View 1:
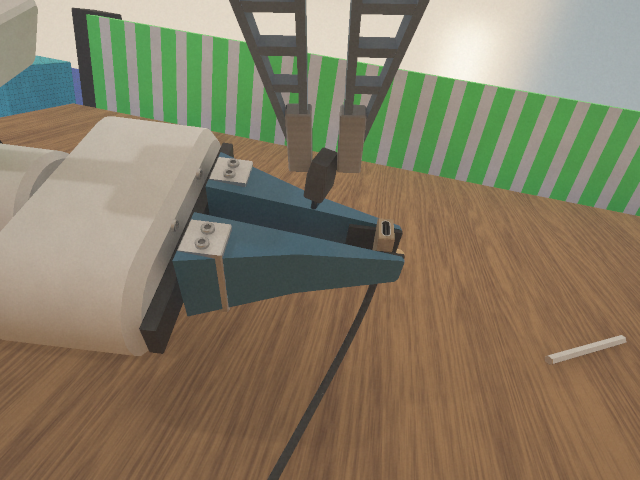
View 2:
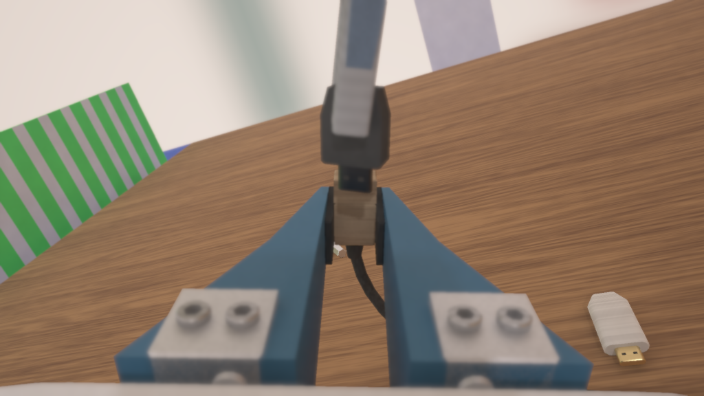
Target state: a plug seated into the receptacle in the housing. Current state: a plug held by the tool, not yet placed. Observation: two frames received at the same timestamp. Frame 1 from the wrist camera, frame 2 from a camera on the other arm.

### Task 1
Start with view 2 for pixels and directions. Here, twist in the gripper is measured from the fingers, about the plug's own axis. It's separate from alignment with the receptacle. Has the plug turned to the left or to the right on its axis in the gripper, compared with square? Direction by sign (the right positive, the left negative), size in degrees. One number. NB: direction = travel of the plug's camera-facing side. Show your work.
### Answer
Across its tip, its midline runs from [338, 188] to [371, 192]
Square in the fingers, that would run from [337, 190] to [372, 190]
So it's rolled about 22° to the left
Answer: -22
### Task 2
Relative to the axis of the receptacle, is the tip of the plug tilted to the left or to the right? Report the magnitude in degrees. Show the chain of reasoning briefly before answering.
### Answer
Tip at [355, 190]
10 mm back along its center line: [355, 149]
If it were straight, that would be at [355, 151]
The difference has a component of 0.2 px to the left
At about 4.41 px/mm, that's 0.2 / 4.41 = 0.0 mm
Its rear end leans asin(0.0 / 10) = 0° that way
Answer: 0°
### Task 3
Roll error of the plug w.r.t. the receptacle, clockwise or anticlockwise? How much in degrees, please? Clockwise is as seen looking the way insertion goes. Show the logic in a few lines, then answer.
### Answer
Across its tip, its midline runs from [338, 188] to [371, 192]
Matched to the receptacle, that would run from [337, 190] to [372, 190]
So it's rolled about 18° clockwise
Answer: clockwise, 18°
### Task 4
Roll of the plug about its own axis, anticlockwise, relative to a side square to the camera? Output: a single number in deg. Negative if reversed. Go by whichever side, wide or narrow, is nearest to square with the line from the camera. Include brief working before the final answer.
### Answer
Across its tip, its midline runs from [338, 188] to [371, 192]
Square to the camera, that would run from [337, 190] to [372, 190]
So it's rolled about 18° clockwise
Answer: -18
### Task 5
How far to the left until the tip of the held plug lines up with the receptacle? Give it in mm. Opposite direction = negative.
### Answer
0.0
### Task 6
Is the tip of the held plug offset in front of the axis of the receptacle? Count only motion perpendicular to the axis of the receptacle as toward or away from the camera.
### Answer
yes
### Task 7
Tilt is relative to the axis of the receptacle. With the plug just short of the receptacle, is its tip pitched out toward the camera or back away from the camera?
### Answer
Out toward the camera
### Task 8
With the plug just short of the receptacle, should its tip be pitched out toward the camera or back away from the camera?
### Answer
Back away from the camera
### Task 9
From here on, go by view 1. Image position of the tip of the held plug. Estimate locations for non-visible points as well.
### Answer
[316, 204]
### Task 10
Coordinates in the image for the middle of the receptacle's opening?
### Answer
[386, 228]
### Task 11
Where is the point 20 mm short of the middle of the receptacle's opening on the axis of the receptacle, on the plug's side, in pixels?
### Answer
[392, 193]
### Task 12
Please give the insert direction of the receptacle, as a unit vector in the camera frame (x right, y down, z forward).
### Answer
[-0.02, 0.69, 0.72]
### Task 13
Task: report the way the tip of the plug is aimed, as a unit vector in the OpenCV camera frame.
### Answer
[-0.15, 0.68, 0.72]
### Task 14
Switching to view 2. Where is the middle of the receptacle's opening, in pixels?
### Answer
[355, 174]
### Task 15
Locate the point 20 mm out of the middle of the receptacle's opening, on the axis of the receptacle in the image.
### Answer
[356, 111]
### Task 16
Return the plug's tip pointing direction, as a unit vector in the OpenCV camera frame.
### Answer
[-0.01, 0.93, 0.37]
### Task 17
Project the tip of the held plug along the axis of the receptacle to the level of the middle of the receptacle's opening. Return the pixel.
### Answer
[354, 230]
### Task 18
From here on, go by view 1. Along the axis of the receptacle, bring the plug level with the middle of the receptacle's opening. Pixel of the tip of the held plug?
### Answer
[315, 223]
